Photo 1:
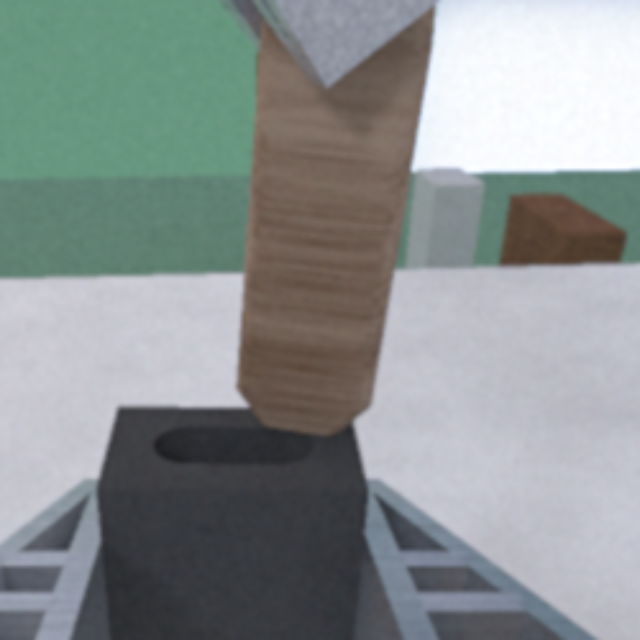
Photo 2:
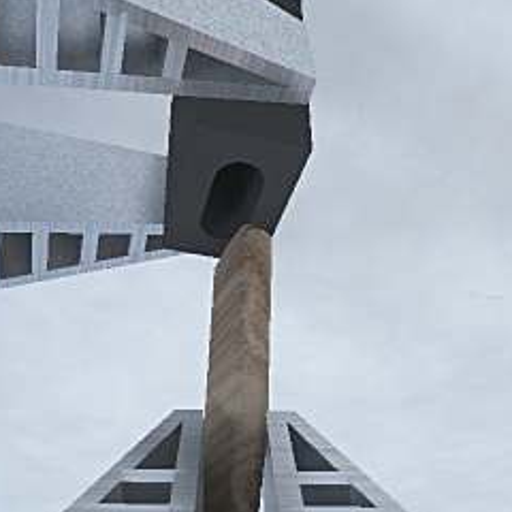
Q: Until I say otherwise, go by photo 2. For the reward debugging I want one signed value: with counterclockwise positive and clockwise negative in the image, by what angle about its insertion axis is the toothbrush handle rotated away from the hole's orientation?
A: -11°
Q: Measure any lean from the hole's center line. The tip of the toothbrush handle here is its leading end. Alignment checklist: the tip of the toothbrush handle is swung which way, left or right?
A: right
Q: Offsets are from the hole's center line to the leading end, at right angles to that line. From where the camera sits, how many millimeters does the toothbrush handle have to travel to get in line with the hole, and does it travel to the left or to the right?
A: 2 mm, to the left
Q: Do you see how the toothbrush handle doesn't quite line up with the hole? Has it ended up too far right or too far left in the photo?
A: It's ended up too far right.
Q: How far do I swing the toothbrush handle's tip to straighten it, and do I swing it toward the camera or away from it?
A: 3°, away from the camera
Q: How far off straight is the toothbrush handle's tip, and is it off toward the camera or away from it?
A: 3°, toward the camera
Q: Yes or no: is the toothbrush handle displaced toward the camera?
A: No
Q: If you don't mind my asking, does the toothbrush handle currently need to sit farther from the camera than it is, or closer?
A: closer
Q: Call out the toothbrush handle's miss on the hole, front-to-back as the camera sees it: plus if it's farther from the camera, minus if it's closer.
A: +9 mm
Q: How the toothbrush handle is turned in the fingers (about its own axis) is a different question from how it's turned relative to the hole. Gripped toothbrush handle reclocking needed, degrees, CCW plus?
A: +26°
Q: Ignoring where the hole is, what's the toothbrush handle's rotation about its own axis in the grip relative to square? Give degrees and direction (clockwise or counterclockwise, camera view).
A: 26° clockwise
